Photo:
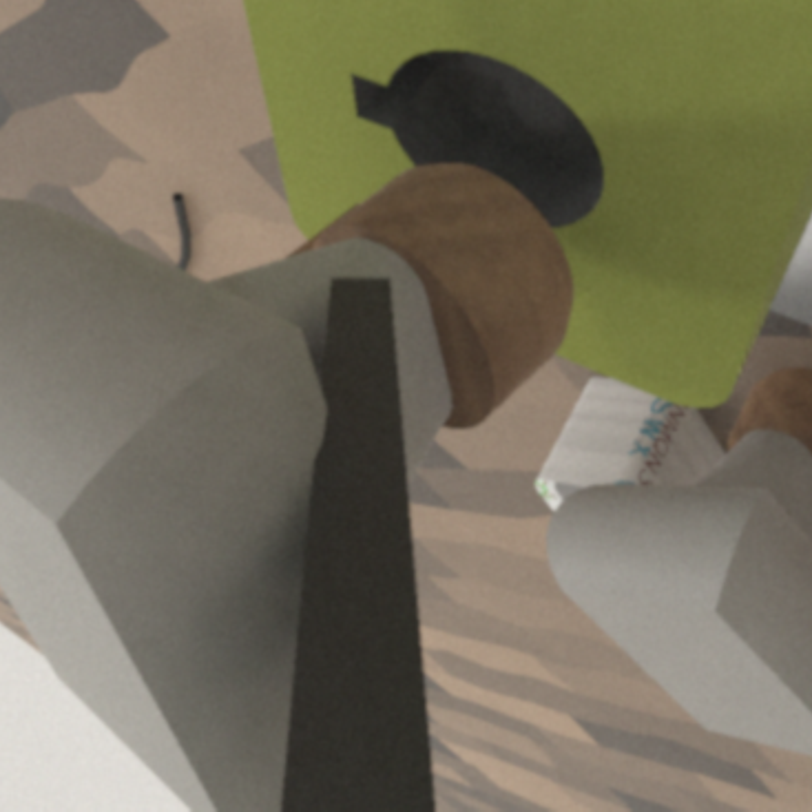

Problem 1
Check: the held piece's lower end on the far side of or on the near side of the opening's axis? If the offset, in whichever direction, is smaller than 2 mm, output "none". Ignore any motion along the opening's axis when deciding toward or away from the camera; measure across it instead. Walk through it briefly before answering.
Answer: Leading end at (490, 251), opening at (490, 144)
Gap along the axis ≈ 6.5 mm
Pushed straight in, it lands at (519, 204)
Its miss has a component of 35.4 px to the far side
Scale that way ≈ 5.98 px/mm
Offset = 35.4 / 5.98 = 5.9 mm
Final answer: Far side

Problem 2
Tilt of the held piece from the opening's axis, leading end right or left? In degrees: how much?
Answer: Right, 15°

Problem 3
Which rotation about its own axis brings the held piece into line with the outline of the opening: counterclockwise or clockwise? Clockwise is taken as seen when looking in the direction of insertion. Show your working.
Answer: Across its leading end, its midline runs from (405, 220) to (587, 286)
Matched to the opening, that would run from (403, 195) to (586, 313)
So it's rolled about 17° counterclockwise
Final answer: Clockwise

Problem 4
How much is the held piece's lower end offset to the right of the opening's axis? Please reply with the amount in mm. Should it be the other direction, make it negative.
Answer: 5.5

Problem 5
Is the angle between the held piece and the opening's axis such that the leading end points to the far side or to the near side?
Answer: Far side

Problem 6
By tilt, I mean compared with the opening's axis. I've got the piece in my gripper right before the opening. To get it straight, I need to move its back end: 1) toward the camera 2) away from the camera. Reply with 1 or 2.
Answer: 2
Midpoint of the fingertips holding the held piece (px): (360, 362)
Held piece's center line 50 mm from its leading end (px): (82, 597)
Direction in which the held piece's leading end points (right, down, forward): [0.69, -0.55, 0.46]
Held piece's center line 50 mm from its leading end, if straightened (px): (204, 714)
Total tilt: 15°
